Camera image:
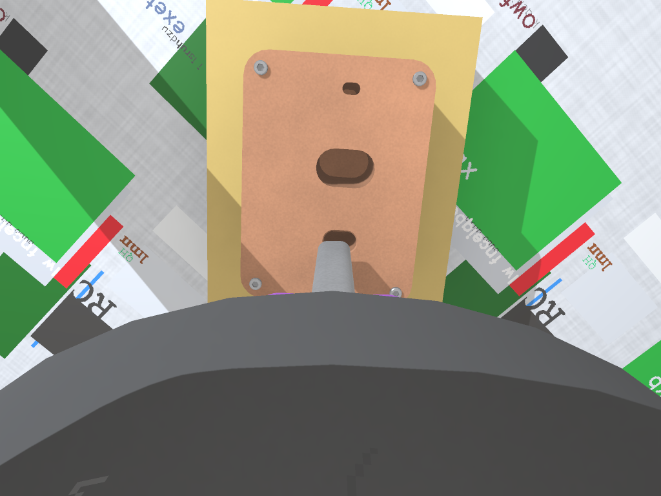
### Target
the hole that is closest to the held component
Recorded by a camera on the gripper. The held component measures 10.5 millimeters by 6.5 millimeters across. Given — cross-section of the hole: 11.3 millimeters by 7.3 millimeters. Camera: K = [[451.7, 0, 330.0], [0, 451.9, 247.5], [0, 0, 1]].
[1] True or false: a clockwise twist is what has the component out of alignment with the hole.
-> False
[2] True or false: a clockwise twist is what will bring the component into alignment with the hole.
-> True
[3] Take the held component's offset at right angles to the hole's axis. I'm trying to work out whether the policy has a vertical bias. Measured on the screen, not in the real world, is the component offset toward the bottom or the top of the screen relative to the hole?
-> Bottom
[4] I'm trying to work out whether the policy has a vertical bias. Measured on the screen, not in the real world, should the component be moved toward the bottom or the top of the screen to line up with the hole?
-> Top
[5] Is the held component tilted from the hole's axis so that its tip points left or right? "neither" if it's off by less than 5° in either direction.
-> neither
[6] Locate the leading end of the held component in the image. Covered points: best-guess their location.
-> (333, 250)
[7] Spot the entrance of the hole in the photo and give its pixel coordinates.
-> (339, 241)
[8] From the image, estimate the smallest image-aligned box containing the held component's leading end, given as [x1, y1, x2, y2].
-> [319, 241, 348, 258]
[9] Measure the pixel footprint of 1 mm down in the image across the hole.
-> 2.8
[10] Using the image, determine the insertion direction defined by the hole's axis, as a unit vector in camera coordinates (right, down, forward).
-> [0.01, -0.26, 0.96]
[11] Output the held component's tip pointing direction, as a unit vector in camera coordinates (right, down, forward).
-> [0.01, -0.26, 0.96]
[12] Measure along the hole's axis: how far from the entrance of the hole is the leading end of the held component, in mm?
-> Unclear when looking along the axis: roughly 5 to 22 mm. A look from the side would help.
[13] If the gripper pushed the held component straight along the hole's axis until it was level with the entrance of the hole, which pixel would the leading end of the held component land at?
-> (334, 243)
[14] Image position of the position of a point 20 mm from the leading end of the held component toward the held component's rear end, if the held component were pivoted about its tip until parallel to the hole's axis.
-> (333, 269)
